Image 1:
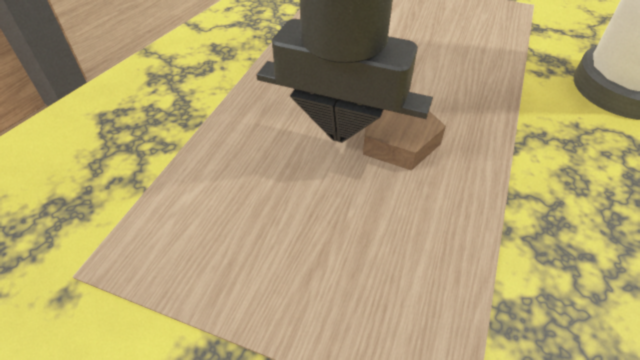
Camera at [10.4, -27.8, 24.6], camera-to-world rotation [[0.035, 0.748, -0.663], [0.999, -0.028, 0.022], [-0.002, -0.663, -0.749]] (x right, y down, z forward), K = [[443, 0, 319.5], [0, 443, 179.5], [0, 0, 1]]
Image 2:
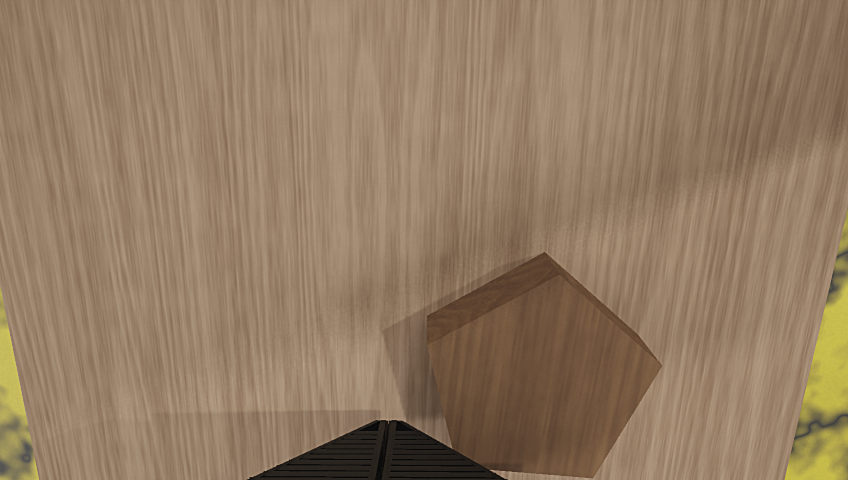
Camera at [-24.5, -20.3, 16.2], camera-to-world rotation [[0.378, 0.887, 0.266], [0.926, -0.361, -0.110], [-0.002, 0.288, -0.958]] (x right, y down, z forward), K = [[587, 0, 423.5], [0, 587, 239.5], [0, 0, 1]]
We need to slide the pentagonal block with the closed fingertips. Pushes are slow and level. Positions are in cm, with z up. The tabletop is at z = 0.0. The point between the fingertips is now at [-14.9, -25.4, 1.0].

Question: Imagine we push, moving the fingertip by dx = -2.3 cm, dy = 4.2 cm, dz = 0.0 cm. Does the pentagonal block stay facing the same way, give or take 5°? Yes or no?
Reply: No
